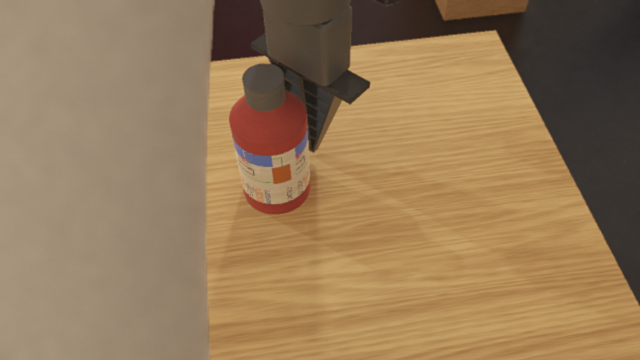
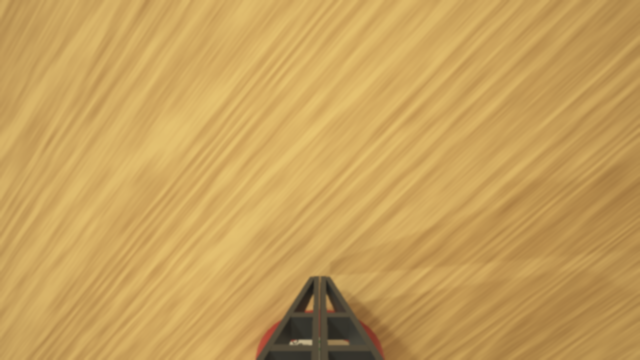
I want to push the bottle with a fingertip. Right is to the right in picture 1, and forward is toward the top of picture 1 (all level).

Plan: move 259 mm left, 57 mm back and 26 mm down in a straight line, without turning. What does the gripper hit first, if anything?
The bottle
